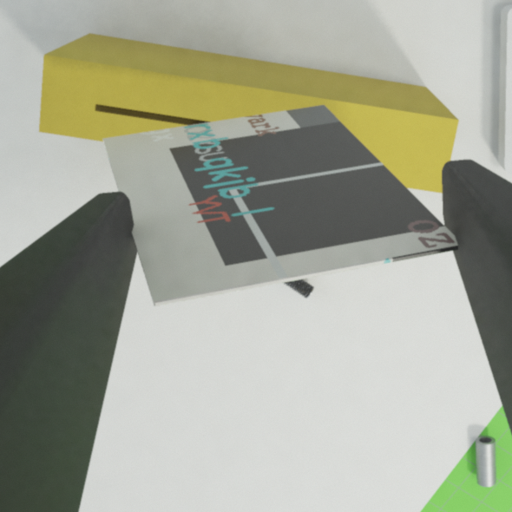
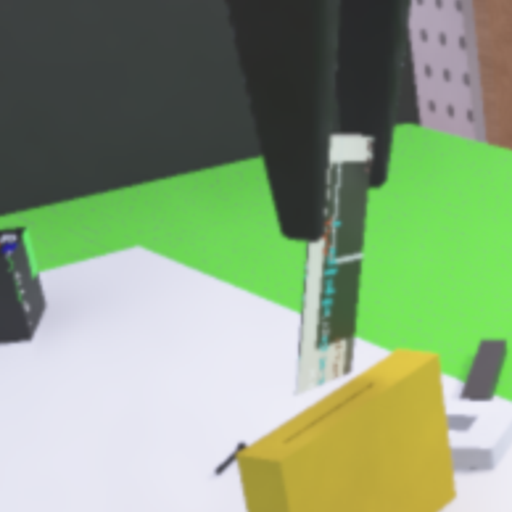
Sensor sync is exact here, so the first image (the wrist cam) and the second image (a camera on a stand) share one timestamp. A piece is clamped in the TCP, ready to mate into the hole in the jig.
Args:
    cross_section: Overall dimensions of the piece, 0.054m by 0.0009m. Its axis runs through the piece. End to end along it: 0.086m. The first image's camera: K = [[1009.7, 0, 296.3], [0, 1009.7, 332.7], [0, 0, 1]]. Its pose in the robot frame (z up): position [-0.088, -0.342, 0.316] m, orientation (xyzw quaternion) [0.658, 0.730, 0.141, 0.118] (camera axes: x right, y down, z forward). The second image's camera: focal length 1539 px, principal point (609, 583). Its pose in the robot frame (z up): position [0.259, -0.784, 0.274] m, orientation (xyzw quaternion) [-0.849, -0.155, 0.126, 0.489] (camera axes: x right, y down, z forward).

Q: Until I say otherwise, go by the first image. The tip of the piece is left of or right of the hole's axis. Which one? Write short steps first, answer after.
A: Tip at (215, 122), hole at (205, 124)
Gap along the axis ≈ 9.6 mm
Pushed straight in, it lands at (218, 116)
Its miss has a component of 13.0 px right
Scale that way ≈ 4.03 px/mm
Offset = 13.0 / 4.03 = 3.2 mm
Final answer: Right

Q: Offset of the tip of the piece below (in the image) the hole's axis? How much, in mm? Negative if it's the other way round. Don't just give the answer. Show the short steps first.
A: Tip at (215, 122), hole at (205, 124)
Gap along the axis ≈ 9.6 mm
Pushed straight in, it lands at (218, 116)
Its miss has a component of 8.0 px up in the image
Scale that way ≈ 4.06 px/mm
Offset = 8.0 / 4.06 = 2.0 mm
Final answer: -2.0

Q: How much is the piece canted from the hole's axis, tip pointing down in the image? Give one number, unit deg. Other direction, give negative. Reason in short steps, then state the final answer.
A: Tip at (215, 122)
50 mm back along its center line: (263, 197)
If it were straight, that would be at (199, 166)
The difference has a component of 34.3 px down in the image
At about 5.05 px/mm, that's 34.3 / 5.05 = 6.8 mm
Its back end leans asin(6.8 / 50) = 8° that way, so its tip points up in the image
Final answer: -8

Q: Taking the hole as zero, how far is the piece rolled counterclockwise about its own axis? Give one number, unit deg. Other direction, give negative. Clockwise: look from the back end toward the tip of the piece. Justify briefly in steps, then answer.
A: Across its tip, its midline runs from (108, 139) to (318, 107)
Matched to the hole, that would run from (107, 112) to (316, 132)
So it's rolled about 14° counterclockwise
Final answer: 14

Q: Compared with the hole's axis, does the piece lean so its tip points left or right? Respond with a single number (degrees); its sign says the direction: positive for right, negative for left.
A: -14
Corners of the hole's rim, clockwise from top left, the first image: (97, 104), (312, 137), (311, 144), (97, 111)
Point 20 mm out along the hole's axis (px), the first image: (199, 139)
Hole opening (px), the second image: (329, 412)
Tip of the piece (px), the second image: (324, 383)
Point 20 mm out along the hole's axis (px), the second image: (321, 360)
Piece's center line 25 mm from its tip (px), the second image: (330, 314)
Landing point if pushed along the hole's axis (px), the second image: (328, 408)
